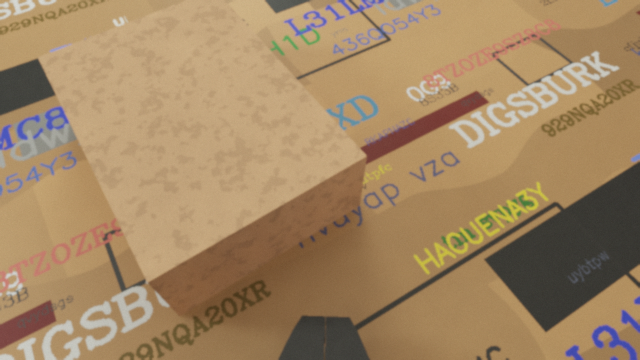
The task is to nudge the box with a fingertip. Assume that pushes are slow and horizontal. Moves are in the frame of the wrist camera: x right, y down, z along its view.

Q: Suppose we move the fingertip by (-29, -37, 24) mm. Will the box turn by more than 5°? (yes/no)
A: no
